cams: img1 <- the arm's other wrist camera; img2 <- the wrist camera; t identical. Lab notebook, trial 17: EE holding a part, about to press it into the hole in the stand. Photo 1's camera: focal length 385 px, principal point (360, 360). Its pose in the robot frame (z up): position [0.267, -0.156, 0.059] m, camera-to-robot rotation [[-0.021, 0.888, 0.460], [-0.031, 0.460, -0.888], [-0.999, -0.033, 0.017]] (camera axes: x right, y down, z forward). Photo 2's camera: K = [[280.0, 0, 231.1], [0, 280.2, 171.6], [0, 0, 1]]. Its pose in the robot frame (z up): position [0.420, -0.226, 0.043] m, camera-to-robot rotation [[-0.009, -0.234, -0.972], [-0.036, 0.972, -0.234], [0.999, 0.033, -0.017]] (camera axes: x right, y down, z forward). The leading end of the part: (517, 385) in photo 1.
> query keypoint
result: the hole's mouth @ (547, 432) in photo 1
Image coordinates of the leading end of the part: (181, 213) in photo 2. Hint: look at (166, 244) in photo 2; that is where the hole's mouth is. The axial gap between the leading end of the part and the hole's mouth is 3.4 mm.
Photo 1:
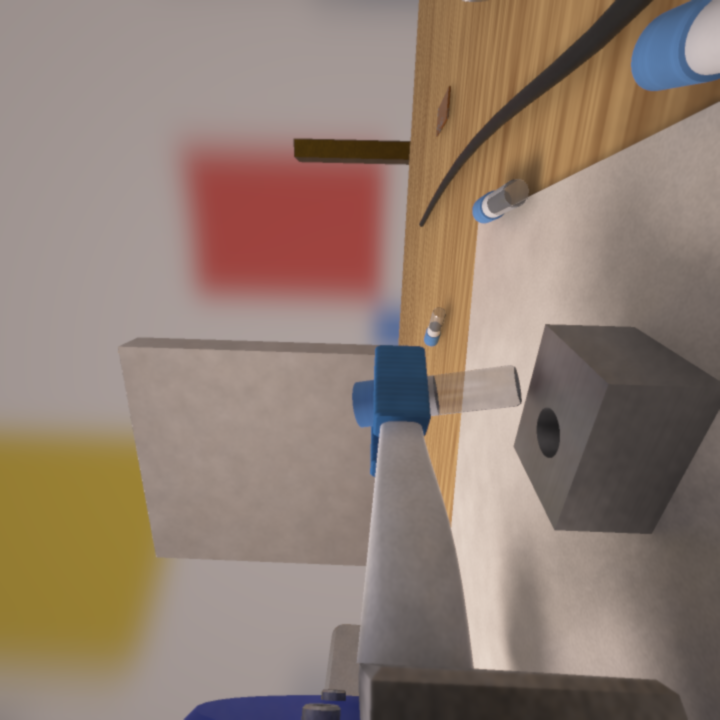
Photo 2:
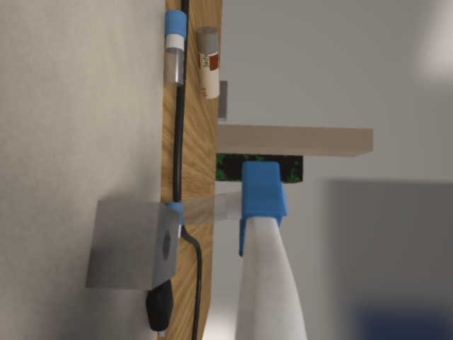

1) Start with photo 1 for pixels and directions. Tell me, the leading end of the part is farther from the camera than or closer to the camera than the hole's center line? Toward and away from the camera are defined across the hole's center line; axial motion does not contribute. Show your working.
Photo 1: tip at (517, 385), hole at (547, 432)
Photo 2: tip at (181, 213), hole at (166, 244)
Let g be the gap along the axis, d the offset away from photo 1's camera, and s the offset downward in photo 1
s ≈ -10.3 mm
In photo 1 it looks 5.9 mm out along the axis: 0.91 g + 0.42 d + 0.03 s = 5.9
In photo 2 it looks -11.8 mm across the axis (down is positive): -0.82 d + 0.58 s = -11.8
Solving: g = 3.5 mm, d = 7.1 mm
So: farther
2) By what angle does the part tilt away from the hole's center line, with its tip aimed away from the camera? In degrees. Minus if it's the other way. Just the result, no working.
-16
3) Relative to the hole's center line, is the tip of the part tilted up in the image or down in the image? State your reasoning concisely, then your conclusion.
Tip at (517, 385)
30 mm back along its center line: (393, 400)
If it were straight, that would be at (390, 380)
The difference has a component of 18.5 px down in the image
At about 4.07 px/mm, that's 18.5 / 4.07 = 4.5 mm
Its rear end leans asin(4.5 / 30) = 9° that way, so its tip points up in the image
So: up
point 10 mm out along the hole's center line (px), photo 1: (500, 430)
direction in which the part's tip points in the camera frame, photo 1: [0.95, -0.15, -0.26]
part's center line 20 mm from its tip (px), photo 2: (231, 206)
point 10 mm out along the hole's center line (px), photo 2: (194, 245)
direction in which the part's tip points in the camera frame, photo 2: [-0.95, 0.17, 0.25]
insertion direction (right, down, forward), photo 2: [-1.00, -0.03, 0.02]
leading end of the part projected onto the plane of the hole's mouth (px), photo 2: (172, 212)
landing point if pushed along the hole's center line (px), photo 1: (532, 385)
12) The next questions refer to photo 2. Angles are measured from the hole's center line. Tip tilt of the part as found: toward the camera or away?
As found, the tip is tilted 16° away from the camera.
